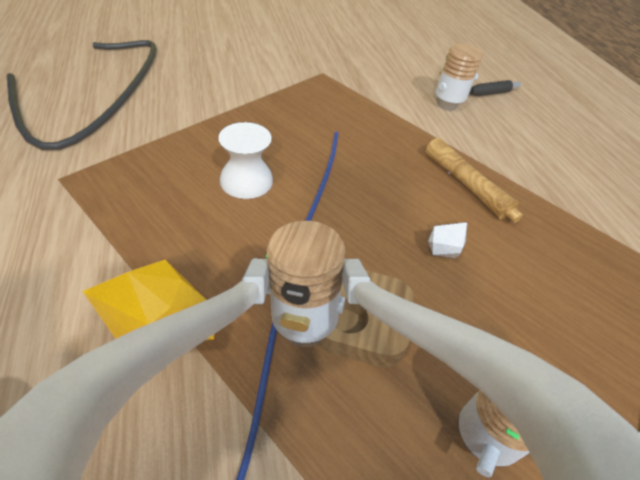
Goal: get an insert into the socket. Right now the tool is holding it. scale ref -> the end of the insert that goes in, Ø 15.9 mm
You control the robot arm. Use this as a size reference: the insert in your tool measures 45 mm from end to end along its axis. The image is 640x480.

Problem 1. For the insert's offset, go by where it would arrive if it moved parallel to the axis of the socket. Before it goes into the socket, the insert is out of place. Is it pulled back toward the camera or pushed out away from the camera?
Pulled back
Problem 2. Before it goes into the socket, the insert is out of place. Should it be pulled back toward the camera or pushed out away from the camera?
Pushed out
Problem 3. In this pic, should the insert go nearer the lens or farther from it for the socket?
Farther
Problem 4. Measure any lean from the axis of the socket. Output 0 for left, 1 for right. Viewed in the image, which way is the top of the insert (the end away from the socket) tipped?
0
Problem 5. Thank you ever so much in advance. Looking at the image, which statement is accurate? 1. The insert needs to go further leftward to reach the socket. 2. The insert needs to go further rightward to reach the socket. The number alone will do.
2
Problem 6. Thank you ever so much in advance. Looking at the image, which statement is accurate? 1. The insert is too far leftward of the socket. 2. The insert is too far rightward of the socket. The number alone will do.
1
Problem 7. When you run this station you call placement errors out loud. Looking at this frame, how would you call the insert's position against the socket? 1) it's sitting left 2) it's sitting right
1
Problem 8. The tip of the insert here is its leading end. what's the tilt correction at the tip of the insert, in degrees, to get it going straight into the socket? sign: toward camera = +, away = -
-5°
